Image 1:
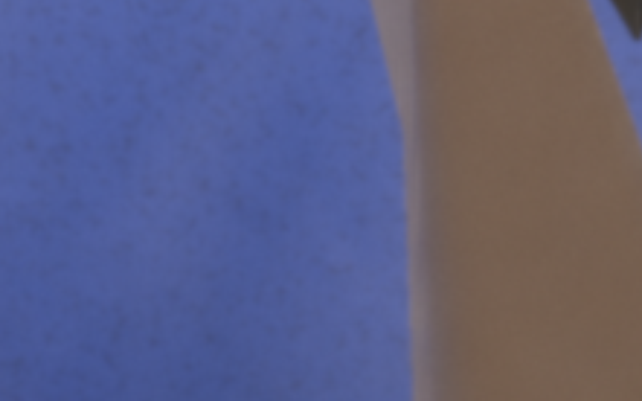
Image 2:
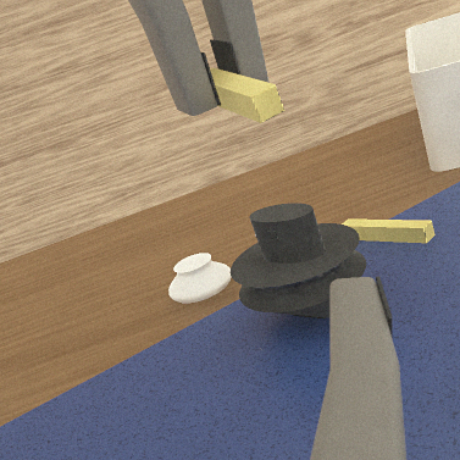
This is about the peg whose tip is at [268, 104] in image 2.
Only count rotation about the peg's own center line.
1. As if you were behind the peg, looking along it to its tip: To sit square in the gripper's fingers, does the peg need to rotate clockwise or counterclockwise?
Counterclockwise

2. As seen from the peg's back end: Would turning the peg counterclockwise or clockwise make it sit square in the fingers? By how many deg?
5.1 degrees counterclockwise

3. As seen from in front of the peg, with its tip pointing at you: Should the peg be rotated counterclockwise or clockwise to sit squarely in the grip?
Clockwise
